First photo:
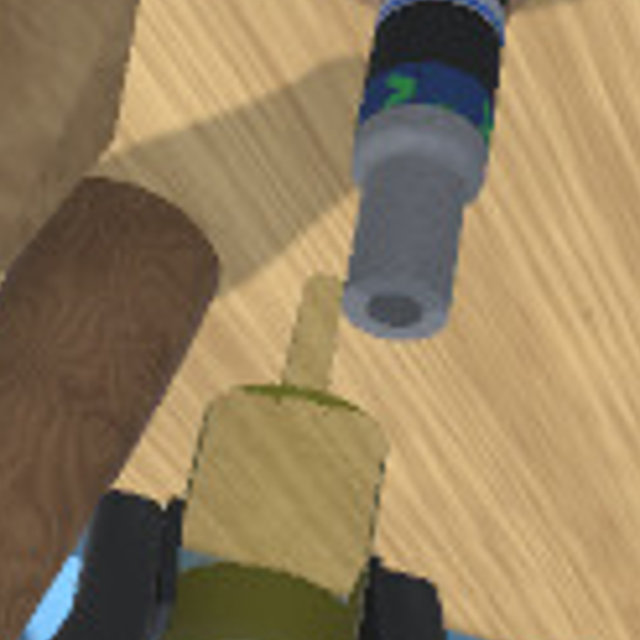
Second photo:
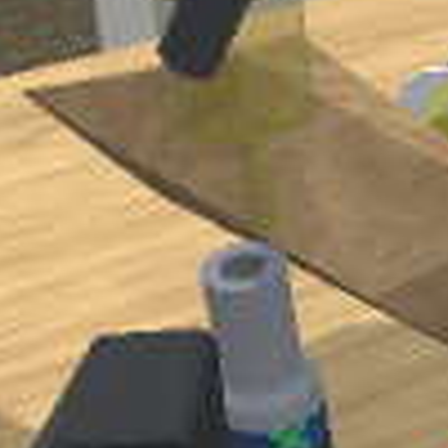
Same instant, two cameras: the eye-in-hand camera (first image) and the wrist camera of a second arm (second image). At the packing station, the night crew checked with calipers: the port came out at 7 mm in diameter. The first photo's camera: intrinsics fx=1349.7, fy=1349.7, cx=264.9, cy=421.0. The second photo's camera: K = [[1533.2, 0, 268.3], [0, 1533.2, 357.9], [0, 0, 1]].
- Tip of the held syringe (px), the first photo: [325, 284]
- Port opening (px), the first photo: [394, 310]
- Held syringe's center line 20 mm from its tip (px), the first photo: [295, 431]
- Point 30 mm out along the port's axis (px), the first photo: [358, 536]
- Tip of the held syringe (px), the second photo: [267, 227]
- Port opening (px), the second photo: [242, 266]
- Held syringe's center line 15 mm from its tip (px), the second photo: [251, 140]
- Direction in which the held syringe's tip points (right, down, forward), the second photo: [0.15, 0.80, 0.58]
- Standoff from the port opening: 0.9 mm
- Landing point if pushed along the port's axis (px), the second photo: [268, 232]
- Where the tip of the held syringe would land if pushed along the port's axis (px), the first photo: [326, 278]
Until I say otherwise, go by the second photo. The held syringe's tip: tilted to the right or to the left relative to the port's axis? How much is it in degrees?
0 degrees
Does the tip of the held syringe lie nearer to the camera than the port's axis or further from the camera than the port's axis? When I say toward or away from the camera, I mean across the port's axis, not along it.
Further
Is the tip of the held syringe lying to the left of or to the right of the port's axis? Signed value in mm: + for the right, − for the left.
4.7
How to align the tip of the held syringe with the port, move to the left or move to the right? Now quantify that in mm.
4.7 mm left
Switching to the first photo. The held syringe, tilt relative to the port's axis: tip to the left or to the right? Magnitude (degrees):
0 degrees
